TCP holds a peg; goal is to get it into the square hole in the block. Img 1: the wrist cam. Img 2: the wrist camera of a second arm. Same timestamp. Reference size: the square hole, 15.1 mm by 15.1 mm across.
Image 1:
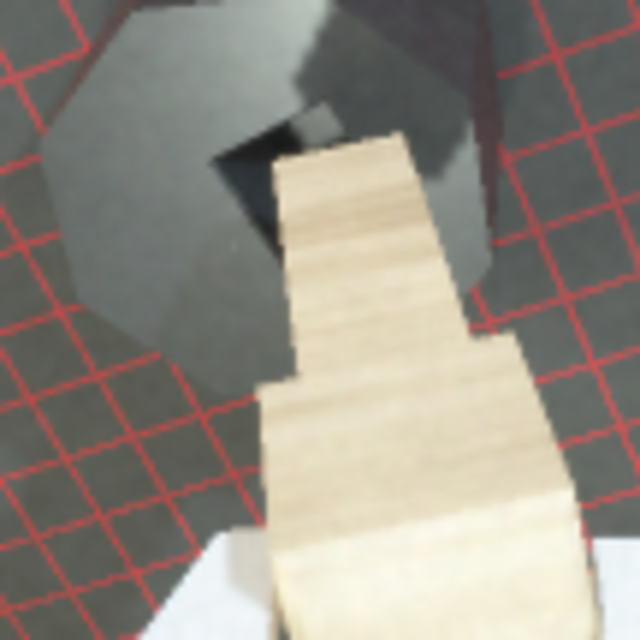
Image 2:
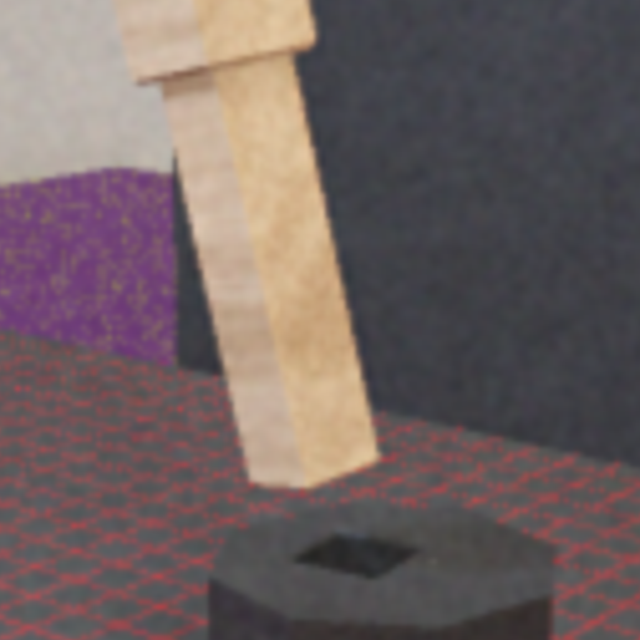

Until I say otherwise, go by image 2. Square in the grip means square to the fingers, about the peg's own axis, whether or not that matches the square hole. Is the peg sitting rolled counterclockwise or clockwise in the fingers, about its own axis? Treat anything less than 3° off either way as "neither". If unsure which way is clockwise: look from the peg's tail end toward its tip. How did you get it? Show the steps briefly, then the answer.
Across its tip, its midline runs from [281, 487] to [348, 460]
Square in the fingers, that would run from [276, 486] to [353, 461]
So it's rolled about 12° counterclockwise
Final answer: counterclockwise
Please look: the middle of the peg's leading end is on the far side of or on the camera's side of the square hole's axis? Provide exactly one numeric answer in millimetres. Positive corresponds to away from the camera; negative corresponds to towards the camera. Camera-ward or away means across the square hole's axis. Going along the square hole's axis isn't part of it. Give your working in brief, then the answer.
Image 2: tip at [315, 473], square hole at [355, 553]
Image 1: tip at [350, 207], square hole at [304, 186]
Let g be the gap along the axis, d the offset away from image 2's camera, and s the offset to the right in image 2
s ≈ -6.2 mm
In image 2 it looks 12.0 mm out along the axis: 0.94 g + 0.35 d = 12.0
In image 1 it looks 5.4 mm across the axis (right is positive): 0.97 d - 0.24 s = 5.4
Solving: g = 11.3 mm, d = 4.0 mm
Final answer: +4.0
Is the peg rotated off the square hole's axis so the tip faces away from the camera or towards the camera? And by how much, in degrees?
towards, 5°
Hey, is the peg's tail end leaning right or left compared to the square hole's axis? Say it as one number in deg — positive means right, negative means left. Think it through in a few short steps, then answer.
Tip at [315, 473]
50 mm back along its center line: [243, 151]
If it were straight, that would be at [316, 146]
The difference has a component of 73.9 px left
At about 6.82 px/mm, that's 73.9 / 6.82 = 10.8 mm
Its tail end leans asin(10.8 / 50) = 12° that way, so its tip points right
Final answer: -12
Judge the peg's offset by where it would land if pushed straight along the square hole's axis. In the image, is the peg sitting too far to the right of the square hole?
No
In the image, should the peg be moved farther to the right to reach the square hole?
Yes
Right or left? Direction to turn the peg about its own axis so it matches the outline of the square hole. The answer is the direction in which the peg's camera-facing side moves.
right
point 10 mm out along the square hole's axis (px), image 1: [293, 227]
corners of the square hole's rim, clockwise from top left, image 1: [213, 162], [324, 103], [394, 209], [284, 264]
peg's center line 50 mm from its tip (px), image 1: [393, 401]
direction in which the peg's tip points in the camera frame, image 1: [-0.10, -0.39, 0.92]
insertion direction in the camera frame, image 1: [0.08, -0.52, 0.85]
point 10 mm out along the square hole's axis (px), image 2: [356, 490]
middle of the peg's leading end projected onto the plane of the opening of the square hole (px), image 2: [314, 543]
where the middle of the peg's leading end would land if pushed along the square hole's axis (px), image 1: [360, 161]
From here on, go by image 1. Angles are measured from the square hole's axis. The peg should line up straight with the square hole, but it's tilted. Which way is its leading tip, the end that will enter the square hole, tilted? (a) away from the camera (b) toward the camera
a
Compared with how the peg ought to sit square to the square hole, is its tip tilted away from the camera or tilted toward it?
Away from the camera
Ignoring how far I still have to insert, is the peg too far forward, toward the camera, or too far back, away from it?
It's too far forward.
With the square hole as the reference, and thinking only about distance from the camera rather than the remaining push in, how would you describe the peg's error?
Closer to the camera than the target
